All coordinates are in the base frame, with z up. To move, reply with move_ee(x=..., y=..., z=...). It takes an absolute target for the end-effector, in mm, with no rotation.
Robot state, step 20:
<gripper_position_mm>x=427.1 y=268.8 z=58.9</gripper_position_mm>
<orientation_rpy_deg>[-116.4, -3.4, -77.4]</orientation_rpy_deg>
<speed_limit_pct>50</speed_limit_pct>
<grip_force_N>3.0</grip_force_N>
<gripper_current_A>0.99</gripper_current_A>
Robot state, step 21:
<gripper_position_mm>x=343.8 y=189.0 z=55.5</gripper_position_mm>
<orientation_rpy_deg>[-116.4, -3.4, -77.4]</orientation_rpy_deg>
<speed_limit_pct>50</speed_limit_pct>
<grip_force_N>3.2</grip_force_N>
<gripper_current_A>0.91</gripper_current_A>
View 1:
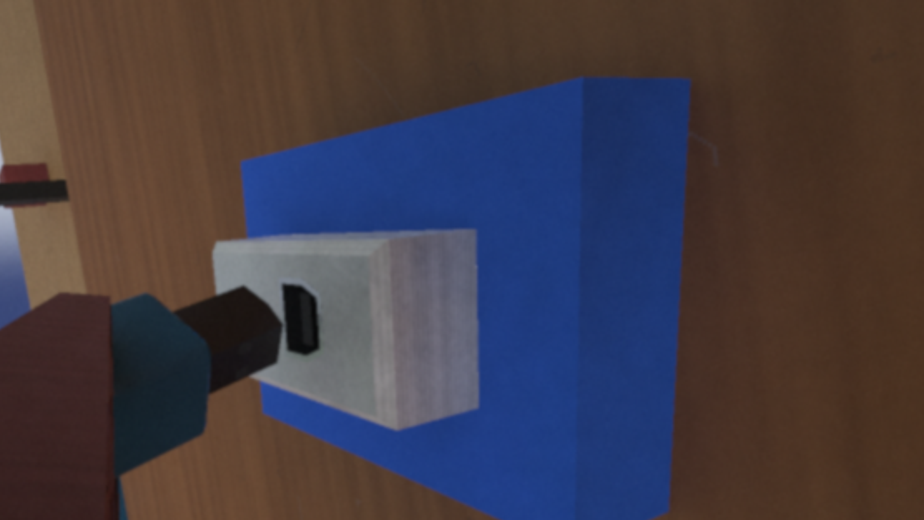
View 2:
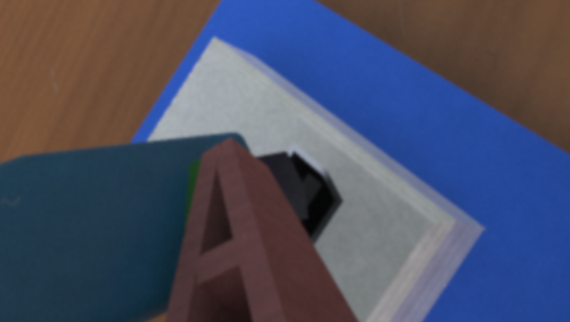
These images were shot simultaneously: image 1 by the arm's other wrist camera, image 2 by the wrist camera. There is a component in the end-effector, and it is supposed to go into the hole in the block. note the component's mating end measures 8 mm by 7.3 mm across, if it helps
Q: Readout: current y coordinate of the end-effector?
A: 189.0
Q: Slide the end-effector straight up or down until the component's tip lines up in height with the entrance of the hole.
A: move_ee(x=343.8, y=189.0, z=50.1)
